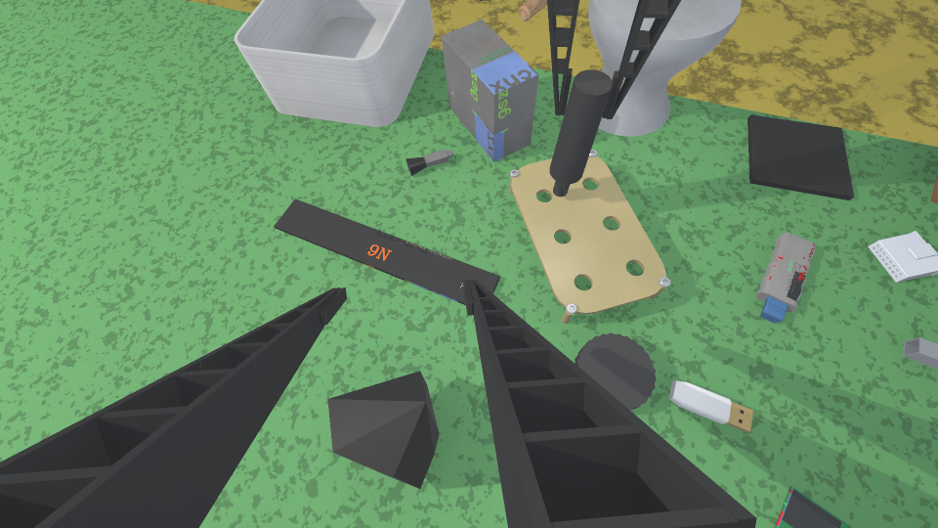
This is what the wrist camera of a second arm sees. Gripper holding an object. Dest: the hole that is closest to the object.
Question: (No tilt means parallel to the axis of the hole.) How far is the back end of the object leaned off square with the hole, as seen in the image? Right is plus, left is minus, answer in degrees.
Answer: 1.8°
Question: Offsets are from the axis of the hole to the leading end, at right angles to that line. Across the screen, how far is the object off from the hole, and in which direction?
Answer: 10 mm to the right
